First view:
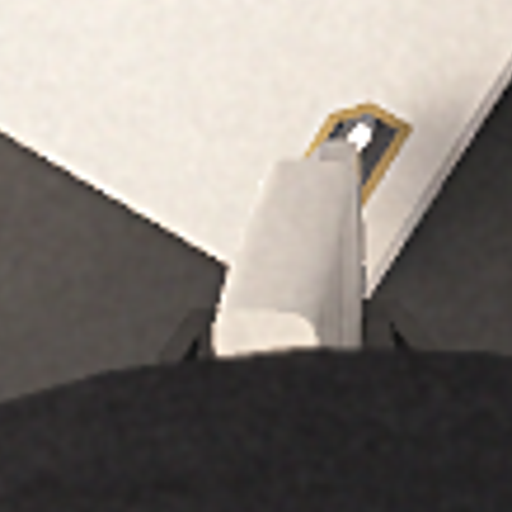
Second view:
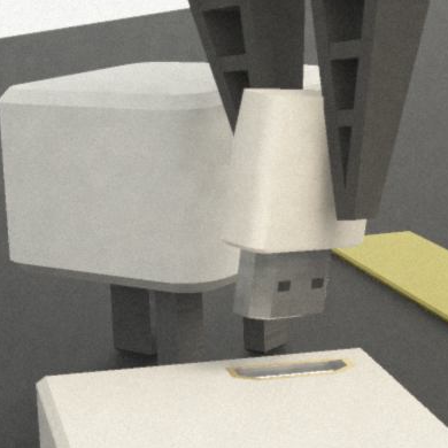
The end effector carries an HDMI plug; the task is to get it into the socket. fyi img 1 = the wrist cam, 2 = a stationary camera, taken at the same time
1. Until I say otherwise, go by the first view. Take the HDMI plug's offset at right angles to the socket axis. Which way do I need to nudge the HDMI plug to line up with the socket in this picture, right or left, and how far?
Left, 1 mm
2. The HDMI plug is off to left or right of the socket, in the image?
Right
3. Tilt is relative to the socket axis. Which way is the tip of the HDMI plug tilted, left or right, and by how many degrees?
Right, 3 degrees
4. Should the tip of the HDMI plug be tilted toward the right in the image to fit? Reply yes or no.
no
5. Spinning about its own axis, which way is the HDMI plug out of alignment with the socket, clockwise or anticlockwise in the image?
It's out anticlockwise.
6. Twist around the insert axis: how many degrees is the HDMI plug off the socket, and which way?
32°, counterclockwise
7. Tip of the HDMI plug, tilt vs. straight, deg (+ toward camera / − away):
8°
